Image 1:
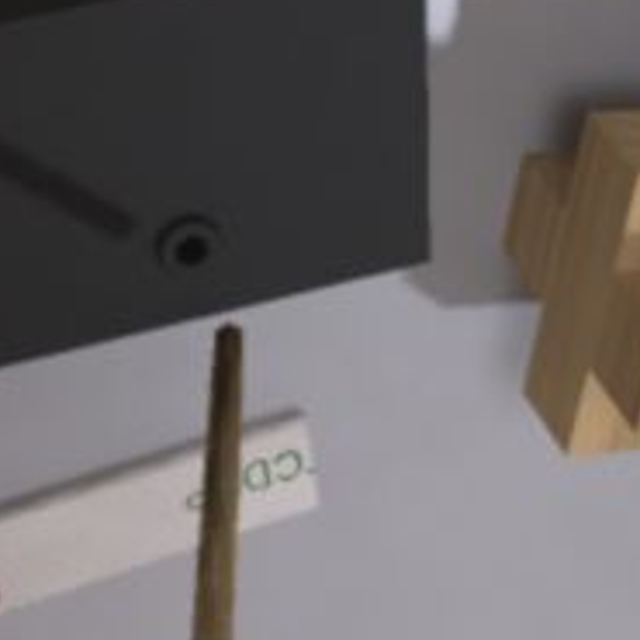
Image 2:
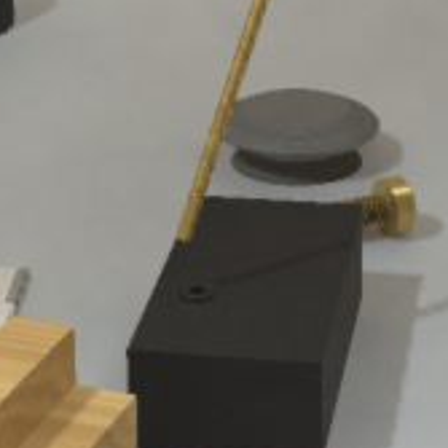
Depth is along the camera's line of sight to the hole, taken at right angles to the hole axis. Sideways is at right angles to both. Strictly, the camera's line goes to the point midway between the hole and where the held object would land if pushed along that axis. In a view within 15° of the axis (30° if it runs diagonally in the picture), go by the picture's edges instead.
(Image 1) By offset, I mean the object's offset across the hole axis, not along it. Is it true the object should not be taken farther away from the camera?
Yes

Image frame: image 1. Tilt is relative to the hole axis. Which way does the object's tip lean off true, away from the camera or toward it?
Away

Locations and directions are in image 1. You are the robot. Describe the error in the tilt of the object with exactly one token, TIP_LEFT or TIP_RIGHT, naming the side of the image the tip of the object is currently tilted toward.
TIP_RIGHT

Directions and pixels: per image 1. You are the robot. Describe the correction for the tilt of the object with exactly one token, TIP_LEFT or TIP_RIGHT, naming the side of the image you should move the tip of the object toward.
TIP_LEFT

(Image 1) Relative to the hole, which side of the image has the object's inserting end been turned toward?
Right
